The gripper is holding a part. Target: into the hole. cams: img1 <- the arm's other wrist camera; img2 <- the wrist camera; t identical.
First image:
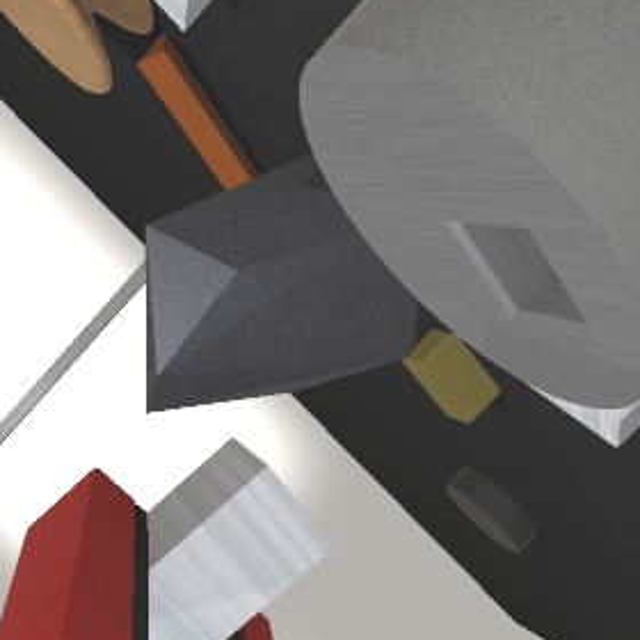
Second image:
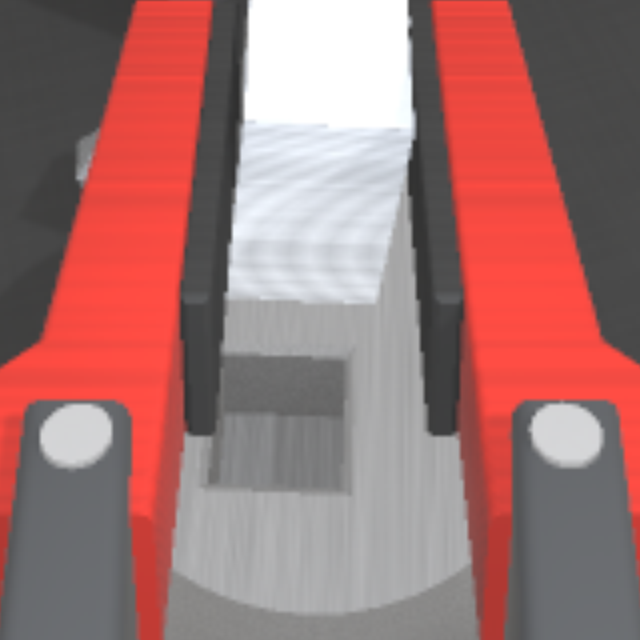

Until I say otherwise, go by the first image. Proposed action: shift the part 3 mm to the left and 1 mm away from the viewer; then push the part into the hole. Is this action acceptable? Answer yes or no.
No. That move goes the wrong way. Tilt the part's rear end 5° to the right and 3° away from the viewer, pivoting on its leading end. Twist it 2° clockwise, as seen from its rear end. Shift the part 3 mm to the right and 1 mm away from the viewer. Then slide it straight in.
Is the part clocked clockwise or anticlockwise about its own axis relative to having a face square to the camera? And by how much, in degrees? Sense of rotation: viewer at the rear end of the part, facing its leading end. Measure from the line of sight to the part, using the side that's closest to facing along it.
clockwise, 26°
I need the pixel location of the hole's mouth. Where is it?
x=518, y=278
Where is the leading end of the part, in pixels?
x=282, y=490
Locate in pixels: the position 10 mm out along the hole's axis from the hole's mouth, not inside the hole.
x=460, y=337
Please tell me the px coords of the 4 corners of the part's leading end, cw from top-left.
x=232, y=436, x=268, y=465, x=334, y=547, x=293, y=511
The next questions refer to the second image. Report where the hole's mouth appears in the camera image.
x=278, y=414
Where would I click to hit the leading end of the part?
x=301, y=233
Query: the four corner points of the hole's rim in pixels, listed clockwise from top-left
x=219, y=349, x=346, y=354, x=342, y=485, x=206, y=479
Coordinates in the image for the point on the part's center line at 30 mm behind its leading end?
x=329, y=54
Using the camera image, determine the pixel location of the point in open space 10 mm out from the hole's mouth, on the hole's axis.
x=277, y=374
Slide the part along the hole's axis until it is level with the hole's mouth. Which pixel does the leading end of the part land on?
x=304, y=414
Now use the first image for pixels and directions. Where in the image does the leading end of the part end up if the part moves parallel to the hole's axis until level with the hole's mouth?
x=506, y=260
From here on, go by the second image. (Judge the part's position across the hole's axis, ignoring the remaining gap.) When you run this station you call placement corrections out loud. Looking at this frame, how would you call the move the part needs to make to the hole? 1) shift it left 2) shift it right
1
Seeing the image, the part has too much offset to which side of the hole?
The right
